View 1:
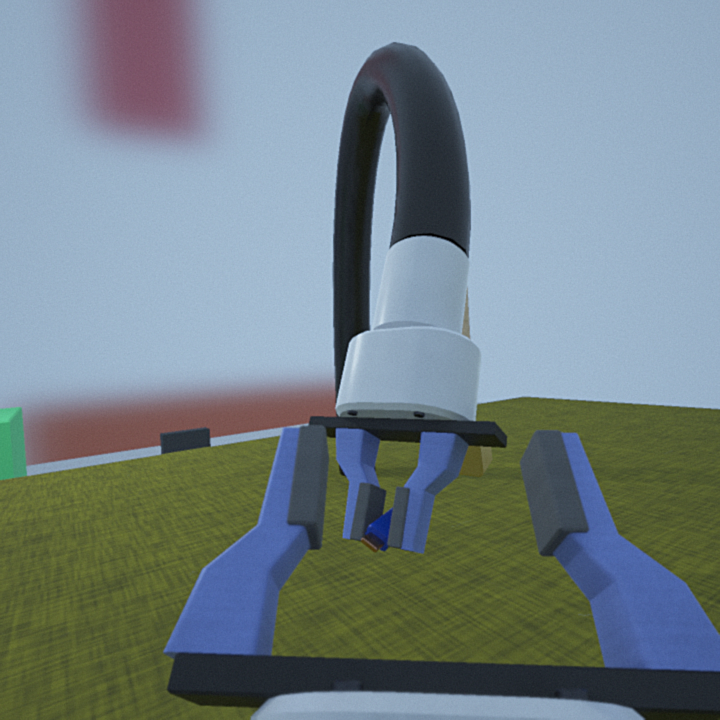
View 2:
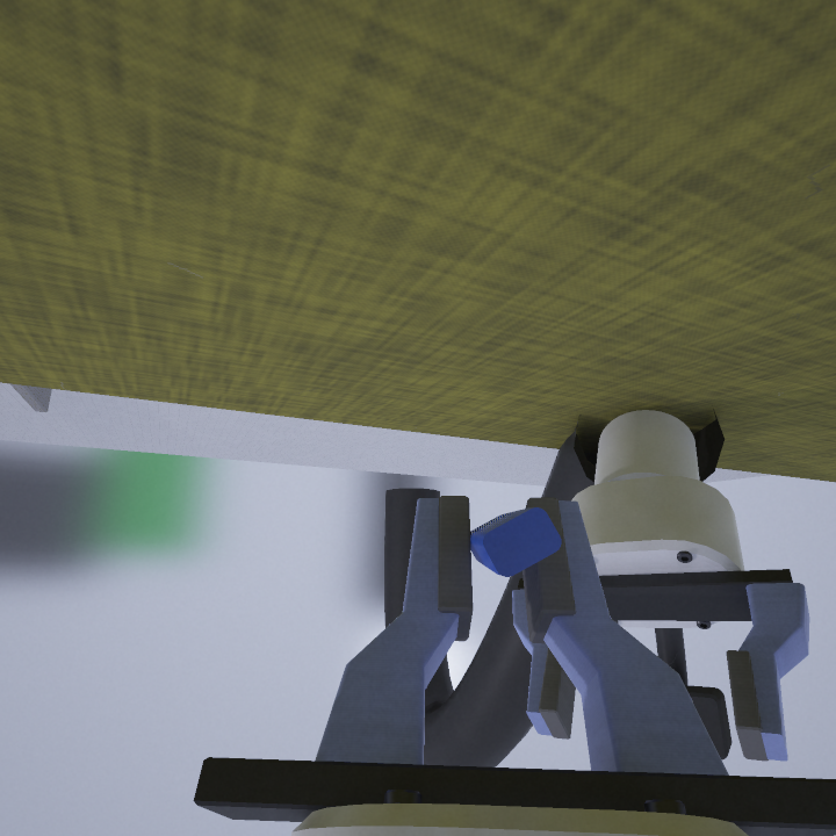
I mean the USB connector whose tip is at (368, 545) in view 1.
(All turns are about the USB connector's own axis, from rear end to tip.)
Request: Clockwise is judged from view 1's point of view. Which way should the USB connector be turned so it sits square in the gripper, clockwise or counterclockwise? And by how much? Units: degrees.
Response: Counterclockwise, 29.0°
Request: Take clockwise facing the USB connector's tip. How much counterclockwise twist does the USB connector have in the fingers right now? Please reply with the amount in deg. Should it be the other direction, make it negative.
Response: -29.0
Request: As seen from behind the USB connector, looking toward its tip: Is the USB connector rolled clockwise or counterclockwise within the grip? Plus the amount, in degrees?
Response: Counterclockwise, 29.0°
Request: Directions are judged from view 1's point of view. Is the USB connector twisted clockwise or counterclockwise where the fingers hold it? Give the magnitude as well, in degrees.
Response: Clockwise, 29.0°
